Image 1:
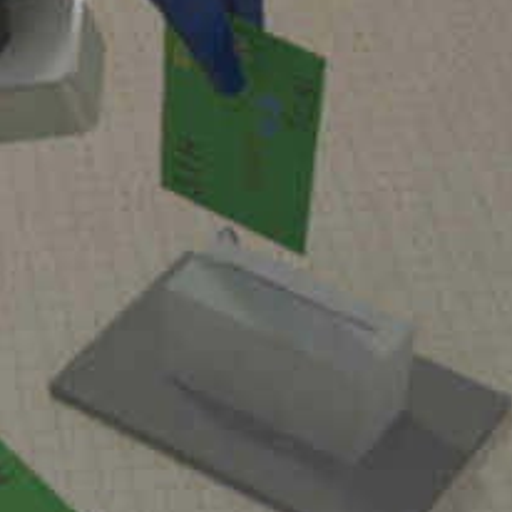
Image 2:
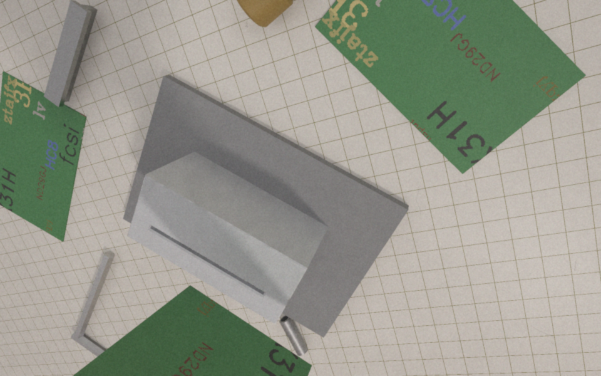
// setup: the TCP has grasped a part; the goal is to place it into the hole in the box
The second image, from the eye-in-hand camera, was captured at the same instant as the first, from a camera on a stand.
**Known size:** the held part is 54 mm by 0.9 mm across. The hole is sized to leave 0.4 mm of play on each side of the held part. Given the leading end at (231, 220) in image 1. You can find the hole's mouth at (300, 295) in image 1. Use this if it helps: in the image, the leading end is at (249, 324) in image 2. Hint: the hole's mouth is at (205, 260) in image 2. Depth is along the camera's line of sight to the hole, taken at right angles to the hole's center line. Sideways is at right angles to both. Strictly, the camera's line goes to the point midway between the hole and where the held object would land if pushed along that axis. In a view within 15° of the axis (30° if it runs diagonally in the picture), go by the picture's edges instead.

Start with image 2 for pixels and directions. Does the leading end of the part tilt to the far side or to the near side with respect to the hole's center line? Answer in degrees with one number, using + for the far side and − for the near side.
8
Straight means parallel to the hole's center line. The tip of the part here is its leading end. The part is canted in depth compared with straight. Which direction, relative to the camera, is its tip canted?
Away from the camera
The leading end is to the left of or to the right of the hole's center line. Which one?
Right
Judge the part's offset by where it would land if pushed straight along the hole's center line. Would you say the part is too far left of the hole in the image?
No
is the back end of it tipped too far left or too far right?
left
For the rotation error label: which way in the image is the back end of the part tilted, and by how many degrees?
Left, 5°
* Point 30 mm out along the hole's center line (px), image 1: (309, 223)
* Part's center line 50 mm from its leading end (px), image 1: (238, 110)
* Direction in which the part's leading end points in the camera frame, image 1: [0.06, 0.62, 0.78]
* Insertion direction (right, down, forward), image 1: [0.02, 0.73, 0.68]
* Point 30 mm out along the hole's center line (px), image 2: (162, 303)
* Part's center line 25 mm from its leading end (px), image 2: (217, 365)
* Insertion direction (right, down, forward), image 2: [0.27, -0.33, 0.90]
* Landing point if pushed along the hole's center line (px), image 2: (263, 301)
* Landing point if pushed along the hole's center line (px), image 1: (227, 256)
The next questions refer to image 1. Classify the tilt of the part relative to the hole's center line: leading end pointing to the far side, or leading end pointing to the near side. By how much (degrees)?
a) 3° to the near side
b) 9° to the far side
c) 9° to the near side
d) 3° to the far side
b
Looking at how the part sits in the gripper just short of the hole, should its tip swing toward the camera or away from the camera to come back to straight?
Its tip should swing 9° toward the camera.
